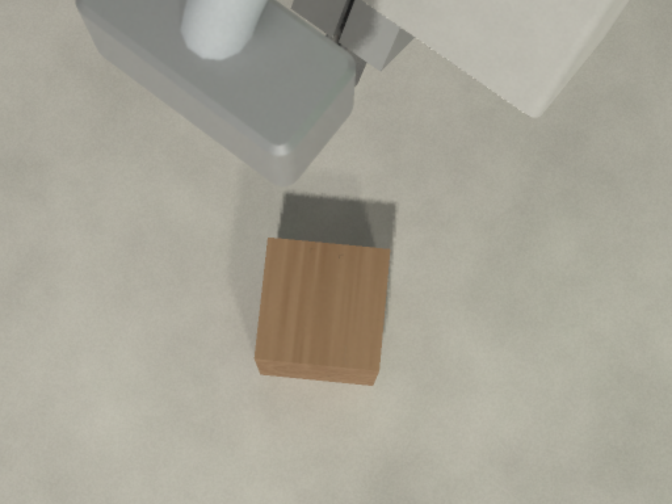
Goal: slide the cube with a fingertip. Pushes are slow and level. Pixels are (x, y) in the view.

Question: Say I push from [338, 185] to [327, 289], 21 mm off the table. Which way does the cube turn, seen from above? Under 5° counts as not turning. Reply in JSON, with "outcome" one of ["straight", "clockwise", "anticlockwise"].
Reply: {"outcome": "straight"}
